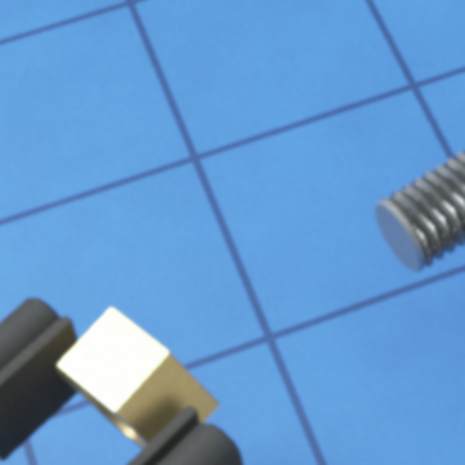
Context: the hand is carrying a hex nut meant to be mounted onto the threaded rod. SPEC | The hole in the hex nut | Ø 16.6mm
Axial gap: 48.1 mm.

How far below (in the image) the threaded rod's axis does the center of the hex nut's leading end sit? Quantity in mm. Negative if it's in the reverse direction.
-3.1

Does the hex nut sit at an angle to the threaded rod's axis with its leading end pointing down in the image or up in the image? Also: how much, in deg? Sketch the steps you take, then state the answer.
Leading end at (164, 359)
10 mm back along its center line: (125, 401)
If it were straight, that would be at (115, 388)
The difference has a component of 16.1 px down in the image
At about 5.62 px/mm, that's 16.1 / 5.62 = 2.9 mm
Its tail end leans asin(2.9 / 10) = 17° that way, so its leading end points up in the image
So: Up, 17 degrees

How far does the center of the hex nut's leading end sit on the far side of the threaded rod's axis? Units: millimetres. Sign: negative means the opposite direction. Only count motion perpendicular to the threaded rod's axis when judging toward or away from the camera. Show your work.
Leading end at (164, 359), threaded rod at (396, 237)
Gap along the axis ≈ 48.1 mm
Pushed straight on, it lands at (383, 226)
Its miss has a component of 5.3 px away from the camera
Scale that way ≈ 1.6 px/mm
Offset = 5.3 / 1.6 = 3.3 mm
So: 3.3

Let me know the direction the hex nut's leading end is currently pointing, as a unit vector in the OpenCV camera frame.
[0.63, -0.71, 0.31]

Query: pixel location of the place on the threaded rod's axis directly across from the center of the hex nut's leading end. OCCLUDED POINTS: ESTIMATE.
(175, 372)
